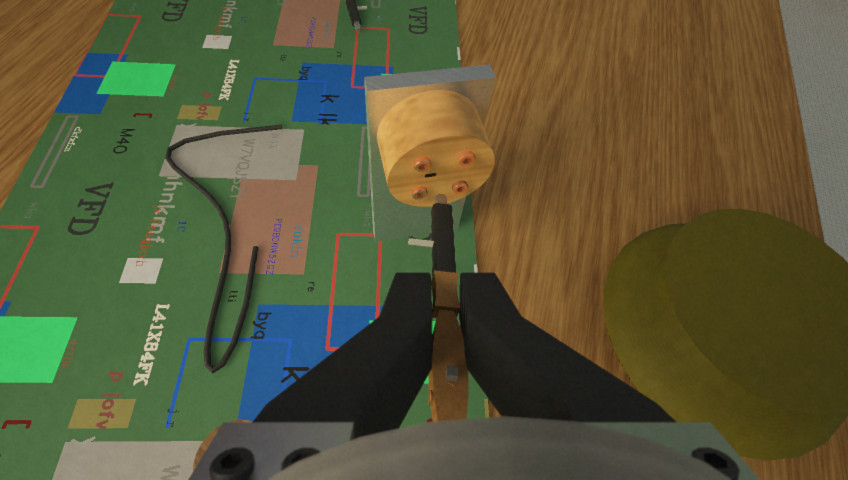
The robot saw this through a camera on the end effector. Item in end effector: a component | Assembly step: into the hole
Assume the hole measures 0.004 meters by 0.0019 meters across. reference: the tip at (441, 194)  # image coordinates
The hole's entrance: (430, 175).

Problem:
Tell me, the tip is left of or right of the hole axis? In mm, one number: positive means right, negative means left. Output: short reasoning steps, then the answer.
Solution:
Tip at (441, 194), hole at (430, 175)
Gap along the axis ≈ 9.2 mm
Pushed straight in, it lands at (434, 172)
Its miss has a component of 4.4 px right
Scale that way ≈ 3.04 px/mm
Offset = 4.4 / 3.04 = 1.4 mm
Answer: 1.4
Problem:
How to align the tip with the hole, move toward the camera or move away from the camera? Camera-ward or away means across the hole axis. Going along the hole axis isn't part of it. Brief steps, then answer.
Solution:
Tip at (441, 194), hole at (430, 175)
Gap along the axis ≈ 9.2 mm
Pushed straight in, it lands at (434, 172)
Its miss has a component of 1.6 px toward the camera
Scale that way ≈ 1.81 px/mm
Offset = 1.6 / 1.81 = 0.9 mm
Answer: away
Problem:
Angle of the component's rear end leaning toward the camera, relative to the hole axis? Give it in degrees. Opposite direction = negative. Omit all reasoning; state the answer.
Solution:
16
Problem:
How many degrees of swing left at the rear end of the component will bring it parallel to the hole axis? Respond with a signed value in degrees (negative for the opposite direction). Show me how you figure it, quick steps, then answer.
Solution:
Tip at (441, 194)
50 mm back along its center line: (446, 331)
If it were straight, that would be at (485, 345)
The difference has a component of 32.8 px left
At about 3.91 px/mm, that's 32.8 / 3.91 = 8.4 mm
Its rear end leans asin(8.4 / 50) = 10° that way, so its tip points right
Answer: -10
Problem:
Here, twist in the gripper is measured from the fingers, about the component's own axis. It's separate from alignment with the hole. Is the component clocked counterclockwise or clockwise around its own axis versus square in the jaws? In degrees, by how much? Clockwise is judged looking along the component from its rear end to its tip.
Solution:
Hard to tell from this view: probably between 37 deg clockwise and 0 deg. A closer look or another angle would help.
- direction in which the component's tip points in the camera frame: [0.00, -0.74, 0.68]
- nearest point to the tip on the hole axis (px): (437, 197)
